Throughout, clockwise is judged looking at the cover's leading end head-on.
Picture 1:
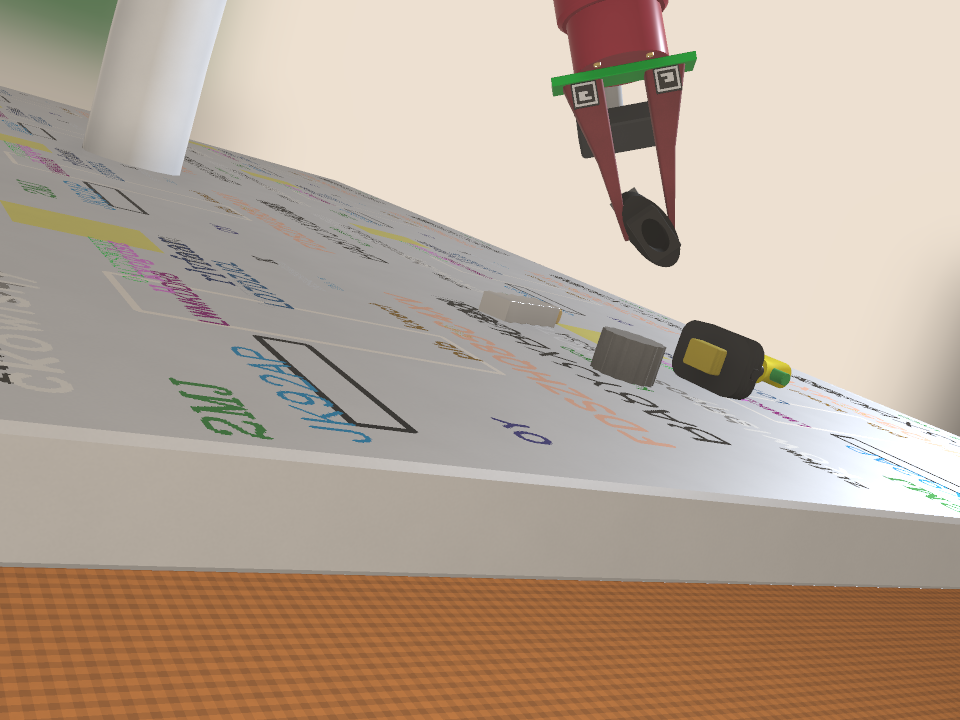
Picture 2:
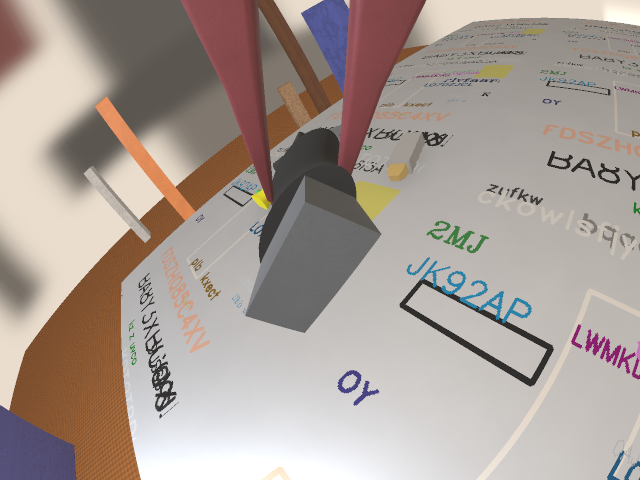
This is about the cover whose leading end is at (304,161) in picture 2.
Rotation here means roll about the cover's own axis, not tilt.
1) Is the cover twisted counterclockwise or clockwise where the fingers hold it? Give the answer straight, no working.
counterclockwise
